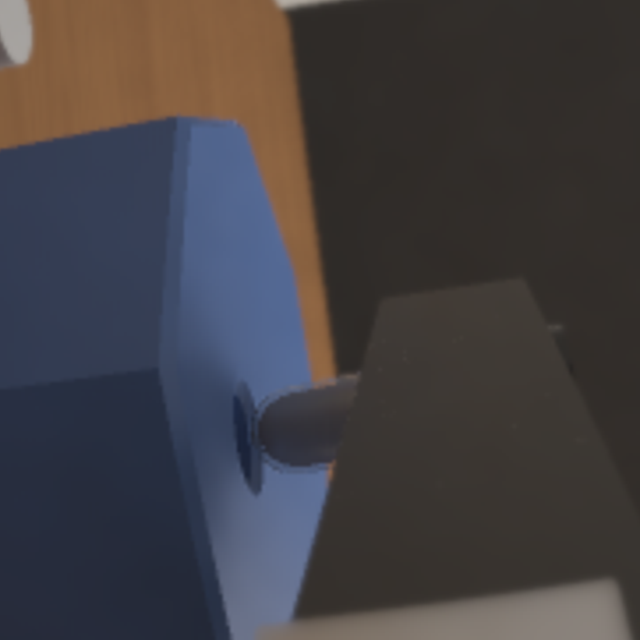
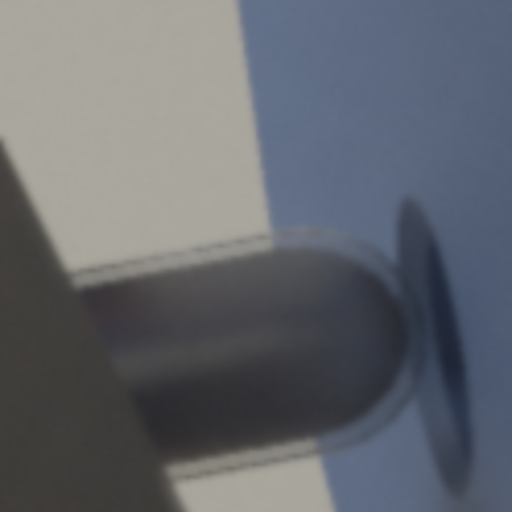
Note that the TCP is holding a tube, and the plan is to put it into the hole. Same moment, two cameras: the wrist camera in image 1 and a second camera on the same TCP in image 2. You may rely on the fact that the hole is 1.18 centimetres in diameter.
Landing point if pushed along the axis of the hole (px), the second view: (425, 318)
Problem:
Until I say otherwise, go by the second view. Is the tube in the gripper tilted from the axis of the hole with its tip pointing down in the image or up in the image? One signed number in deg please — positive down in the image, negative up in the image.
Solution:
-3
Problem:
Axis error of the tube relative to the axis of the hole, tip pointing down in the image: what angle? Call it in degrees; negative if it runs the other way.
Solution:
-3
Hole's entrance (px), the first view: (249, 438)
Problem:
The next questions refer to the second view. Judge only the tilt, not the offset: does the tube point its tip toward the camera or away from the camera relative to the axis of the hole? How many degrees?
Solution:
Toward, 2 deg
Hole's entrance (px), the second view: (432, 347)
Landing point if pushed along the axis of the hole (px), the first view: (251, 438)
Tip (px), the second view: (420, 319)
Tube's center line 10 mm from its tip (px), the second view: (208, 359)
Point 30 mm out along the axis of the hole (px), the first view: (497, 404)
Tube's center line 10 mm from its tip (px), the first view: (333, 423)
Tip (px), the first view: (253, 437)
